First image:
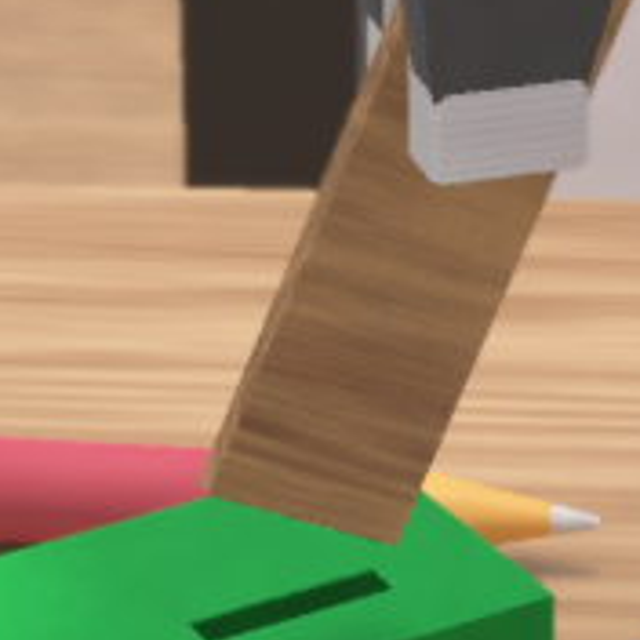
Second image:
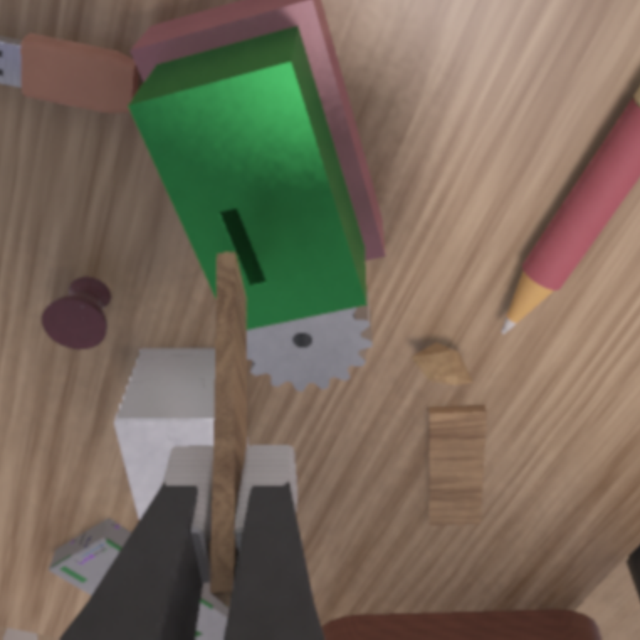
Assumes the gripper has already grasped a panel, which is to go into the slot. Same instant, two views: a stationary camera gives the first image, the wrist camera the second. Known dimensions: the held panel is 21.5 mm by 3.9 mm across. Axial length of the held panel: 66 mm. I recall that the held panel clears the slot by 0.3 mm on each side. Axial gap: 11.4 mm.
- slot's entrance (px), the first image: (292, 605)
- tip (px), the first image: (297, 514)
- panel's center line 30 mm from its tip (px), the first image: (409, 250)
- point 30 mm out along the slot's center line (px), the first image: (288, 348)
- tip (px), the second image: (232, 277)
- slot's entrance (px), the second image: (243, 248)
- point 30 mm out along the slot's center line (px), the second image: (225, 328)
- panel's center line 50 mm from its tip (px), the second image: (231, 504)
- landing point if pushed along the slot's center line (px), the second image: (238, 250)
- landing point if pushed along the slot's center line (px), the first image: (299, 610)

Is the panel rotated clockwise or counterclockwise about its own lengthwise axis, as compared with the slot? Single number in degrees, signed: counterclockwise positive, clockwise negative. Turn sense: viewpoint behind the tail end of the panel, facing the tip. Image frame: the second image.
-14

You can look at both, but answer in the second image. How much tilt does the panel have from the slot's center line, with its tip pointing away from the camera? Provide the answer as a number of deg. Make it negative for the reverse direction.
-23

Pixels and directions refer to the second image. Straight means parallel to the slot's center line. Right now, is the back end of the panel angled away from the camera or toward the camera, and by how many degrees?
Away from the camera, 23 degrees

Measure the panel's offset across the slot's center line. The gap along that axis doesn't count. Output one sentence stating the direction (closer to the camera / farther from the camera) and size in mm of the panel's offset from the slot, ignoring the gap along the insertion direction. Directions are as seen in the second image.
The panel is 1 mm farther from the camera.

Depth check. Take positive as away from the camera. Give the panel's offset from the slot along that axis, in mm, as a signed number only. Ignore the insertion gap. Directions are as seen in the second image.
+1

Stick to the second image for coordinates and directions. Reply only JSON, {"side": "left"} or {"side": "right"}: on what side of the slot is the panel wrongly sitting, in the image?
{"side": "left"}

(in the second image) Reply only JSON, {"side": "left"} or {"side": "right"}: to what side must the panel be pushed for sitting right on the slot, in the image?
{"side": "right"}

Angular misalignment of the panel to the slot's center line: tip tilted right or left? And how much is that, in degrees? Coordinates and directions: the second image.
left, 11°

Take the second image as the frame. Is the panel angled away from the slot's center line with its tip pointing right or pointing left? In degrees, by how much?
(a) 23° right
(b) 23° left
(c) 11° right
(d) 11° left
d

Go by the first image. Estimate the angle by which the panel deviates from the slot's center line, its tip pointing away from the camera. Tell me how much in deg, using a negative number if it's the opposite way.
-11

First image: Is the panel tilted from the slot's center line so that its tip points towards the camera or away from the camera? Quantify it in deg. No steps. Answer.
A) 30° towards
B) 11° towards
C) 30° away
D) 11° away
B

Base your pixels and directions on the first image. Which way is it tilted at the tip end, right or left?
left

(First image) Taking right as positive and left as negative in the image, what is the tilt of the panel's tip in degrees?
-23°
